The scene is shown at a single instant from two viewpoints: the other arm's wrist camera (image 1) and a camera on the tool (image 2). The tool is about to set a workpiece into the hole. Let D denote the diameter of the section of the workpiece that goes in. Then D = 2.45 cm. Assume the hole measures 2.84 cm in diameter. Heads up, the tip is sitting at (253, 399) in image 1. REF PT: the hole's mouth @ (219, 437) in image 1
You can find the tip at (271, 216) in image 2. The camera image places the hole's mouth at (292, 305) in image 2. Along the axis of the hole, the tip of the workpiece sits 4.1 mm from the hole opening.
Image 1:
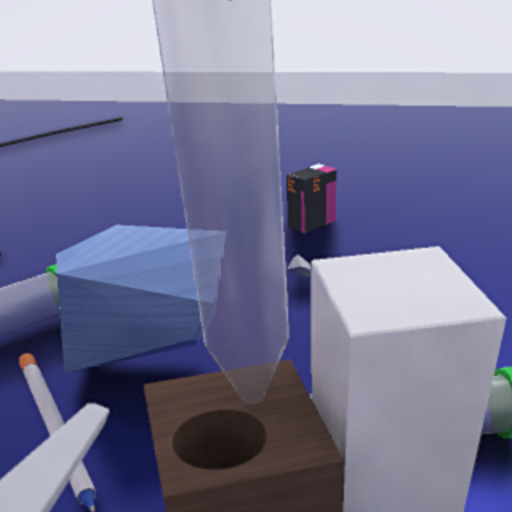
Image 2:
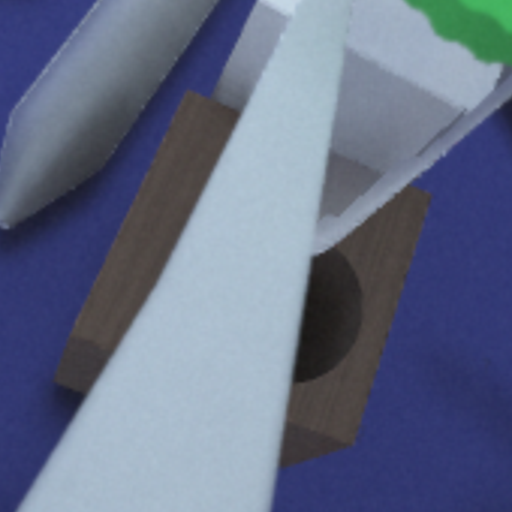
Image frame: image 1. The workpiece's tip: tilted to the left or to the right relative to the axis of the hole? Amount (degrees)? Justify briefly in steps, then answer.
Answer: Tip at (253, 399)
50 mm back along its center line: (237, 243)
If it were straight, that would be at (241, 242)
The difference has a component of 4.4 px to the left
At about 3.85 px/mm, that's 4.4 / 3.85 = 1.1 mm
Its back end leans asin(1.1 / 50) = 1° that way, so its tip points to the right
Final answer: right, 1 degree
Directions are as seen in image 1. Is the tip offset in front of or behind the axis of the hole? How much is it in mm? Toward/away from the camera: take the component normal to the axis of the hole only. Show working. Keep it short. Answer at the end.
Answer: Image 1: tip at (253, 399), hole at (219, 437)
Image 2: tip at (271, 216), hole at (292, 305)
Let g be the gap along the axis, d the offset away from image 1's camera, and s the offset to the right in image 1
s ≈ 11.3 mm
In image 1 it looks 10.8 mm out along the axis: 0.78 g + 0.63 d - 0.02 s = 10.8
In image 2 it looks -15.8 mm across the axis (down is positive): -0.93 d - 0.37 s = -15.8
Solving: g = 4.0 mm, d = 12.5 mm
Final answer: behind, 12.5 mm
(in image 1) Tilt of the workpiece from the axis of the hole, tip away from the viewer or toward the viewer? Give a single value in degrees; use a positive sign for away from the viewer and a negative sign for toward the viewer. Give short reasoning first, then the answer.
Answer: If it were straight, the workpiece would be seen about 54° from end-on
It's seen about 54° from end-on
Its back end leans 54 - 54 = 0°
Final answer: 0
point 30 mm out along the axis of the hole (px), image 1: (209, 351)
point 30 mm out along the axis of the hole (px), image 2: (332, 272)
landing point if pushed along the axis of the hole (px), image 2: (266, 222)
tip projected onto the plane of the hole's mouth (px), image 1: (253, 409)
